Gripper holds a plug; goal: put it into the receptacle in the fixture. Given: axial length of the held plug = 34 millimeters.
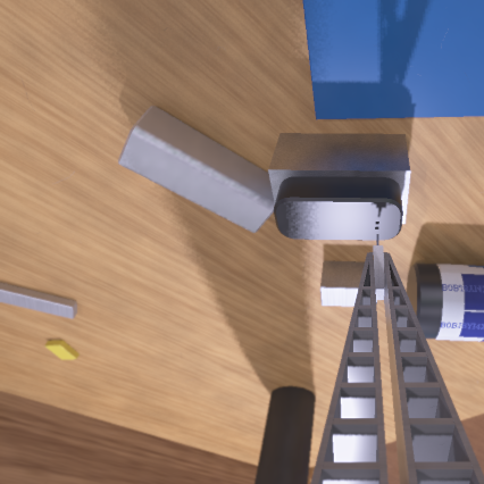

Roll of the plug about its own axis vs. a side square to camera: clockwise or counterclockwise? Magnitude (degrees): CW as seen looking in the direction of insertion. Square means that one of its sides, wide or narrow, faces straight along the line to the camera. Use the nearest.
Can't tell exactly from this view: probably between 14° clockwise and 25° counterclockwise. A closer look or another angle would help.
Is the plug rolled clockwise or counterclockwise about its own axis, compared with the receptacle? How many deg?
Hard to tell from this view: somewhere between 35° clockwise and 5° counterclockwise. A closer look or another angle would help.
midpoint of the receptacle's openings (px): (377, 225)
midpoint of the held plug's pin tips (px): (377, 237)
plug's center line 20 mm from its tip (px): (378, 268)
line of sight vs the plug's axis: 44°
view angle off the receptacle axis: 42°
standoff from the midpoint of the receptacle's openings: 9.1 mm
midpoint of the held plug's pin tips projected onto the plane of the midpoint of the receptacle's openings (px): (377, 225)
